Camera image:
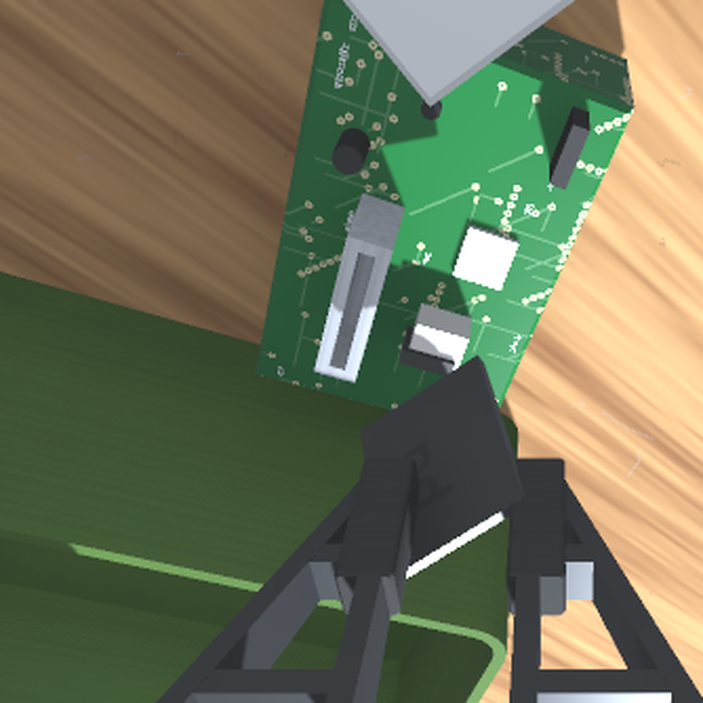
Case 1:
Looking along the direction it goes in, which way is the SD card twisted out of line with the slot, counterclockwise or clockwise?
It's twisted 39.0° clockwise out of line.

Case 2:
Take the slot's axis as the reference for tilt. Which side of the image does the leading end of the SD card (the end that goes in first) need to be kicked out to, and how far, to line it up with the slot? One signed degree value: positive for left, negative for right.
-14.9°

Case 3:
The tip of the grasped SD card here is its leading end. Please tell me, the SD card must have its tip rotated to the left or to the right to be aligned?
To the right.

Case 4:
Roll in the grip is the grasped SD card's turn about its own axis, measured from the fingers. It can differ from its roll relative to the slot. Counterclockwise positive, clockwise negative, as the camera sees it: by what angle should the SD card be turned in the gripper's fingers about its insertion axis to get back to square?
-29.9°

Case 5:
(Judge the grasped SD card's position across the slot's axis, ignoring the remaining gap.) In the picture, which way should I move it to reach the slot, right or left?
left

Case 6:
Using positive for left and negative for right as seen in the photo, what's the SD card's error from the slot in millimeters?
-14.3 mm

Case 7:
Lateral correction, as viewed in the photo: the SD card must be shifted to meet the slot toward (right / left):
Left

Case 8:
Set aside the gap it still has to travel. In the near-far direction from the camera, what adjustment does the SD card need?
Move it nearer the camera.

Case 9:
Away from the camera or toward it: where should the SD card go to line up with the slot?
Toward it
